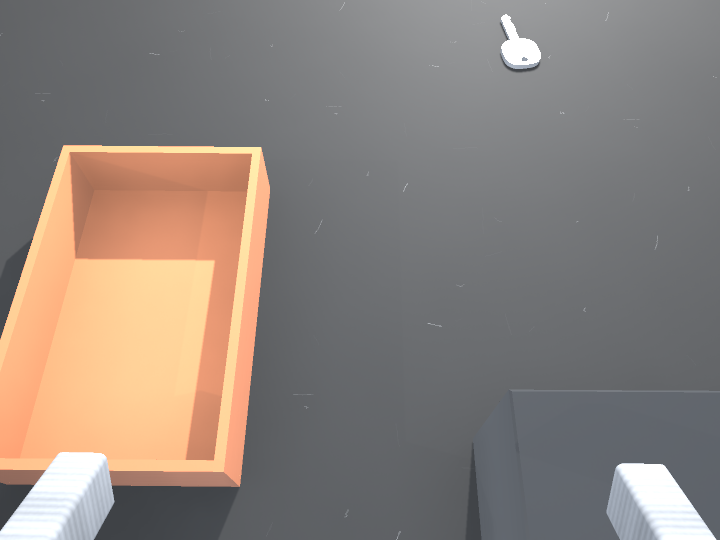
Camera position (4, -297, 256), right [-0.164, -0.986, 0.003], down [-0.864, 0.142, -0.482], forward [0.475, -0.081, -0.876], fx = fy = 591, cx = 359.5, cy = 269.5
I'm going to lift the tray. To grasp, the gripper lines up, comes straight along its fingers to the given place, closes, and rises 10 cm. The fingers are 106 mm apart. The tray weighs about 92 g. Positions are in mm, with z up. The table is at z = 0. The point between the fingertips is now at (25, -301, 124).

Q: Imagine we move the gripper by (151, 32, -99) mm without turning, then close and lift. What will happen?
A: It's held firmly, and lifts cleanly.

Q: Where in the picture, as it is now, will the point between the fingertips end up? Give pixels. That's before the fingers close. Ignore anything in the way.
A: (240, 200)

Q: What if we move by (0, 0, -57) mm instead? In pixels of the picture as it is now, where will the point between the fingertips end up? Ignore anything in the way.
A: (359, 515)

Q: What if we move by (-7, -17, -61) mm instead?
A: (420, 533)

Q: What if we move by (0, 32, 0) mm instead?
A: (207, 510)

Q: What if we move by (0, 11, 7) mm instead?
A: (305, 487)

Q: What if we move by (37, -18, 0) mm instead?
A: (406, 314)

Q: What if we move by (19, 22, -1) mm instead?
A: (251, 413)

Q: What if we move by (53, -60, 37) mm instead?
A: (601, 143)

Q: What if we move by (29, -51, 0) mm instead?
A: (548, 323)
